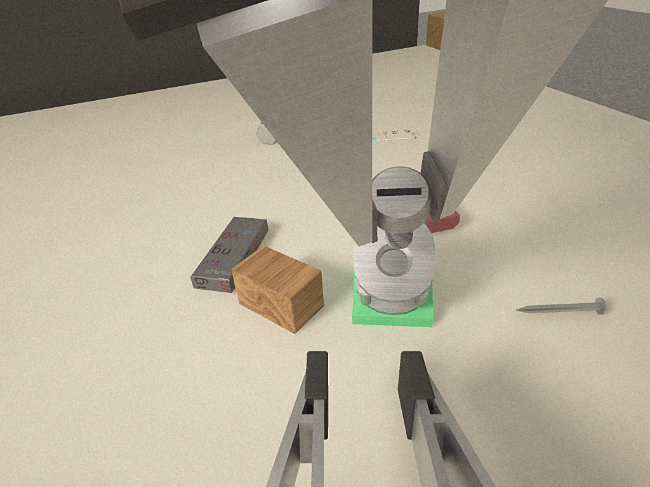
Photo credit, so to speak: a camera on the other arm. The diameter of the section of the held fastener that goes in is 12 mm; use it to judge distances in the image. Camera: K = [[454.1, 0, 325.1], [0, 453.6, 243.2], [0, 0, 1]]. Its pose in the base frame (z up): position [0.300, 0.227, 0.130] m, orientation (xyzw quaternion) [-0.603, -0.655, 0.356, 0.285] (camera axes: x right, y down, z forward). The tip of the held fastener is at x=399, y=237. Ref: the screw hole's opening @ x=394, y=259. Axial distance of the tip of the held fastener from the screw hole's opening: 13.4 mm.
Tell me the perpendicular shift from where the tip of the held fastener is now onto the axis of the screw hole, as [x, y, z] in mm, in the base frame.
[4.3, -1.6, -2.5]
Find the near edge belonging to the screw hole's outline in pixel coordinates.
x=392, y=272
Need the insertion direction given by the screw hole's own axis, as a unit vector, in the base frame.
[-0.50, 0.00, -0.87]
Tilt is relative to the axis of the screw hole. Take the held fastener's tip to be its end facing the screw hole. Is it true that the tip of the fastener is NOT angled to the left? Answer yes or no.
yes
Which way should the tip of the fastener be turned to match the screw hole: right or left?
Left
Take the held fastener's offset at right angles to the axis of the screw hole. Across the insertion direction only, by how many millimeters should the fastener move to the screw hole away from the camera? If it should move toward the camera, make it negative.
-5.1 mm
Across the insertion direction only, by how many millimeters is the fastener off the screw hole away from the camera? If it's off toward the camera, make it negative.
+5.1 mm
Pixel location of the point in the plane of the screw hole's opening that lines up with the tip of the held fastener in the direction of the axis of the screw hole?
x=397, y=249
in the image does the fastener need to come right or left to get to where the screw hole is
left
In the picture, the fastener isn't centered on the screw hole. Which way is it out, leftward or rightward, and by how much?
Rightward, 1.2 mm
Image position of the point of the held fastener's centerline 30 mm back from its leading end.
x=399, y=204
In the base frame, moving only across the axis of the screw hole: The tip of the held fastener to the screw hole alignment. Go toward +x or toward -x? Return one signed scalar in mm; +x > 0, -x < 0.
+4.3
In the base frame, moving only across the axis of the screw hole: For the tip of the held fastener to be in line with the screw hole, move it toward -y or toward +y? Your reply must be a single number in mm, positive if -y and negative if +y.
+1.6
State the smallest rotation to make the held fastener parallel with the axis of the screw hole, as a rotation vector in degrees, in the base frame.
[-2, -1, 1]
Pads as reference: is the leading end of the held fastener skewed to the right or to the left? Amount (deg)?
right, 3°
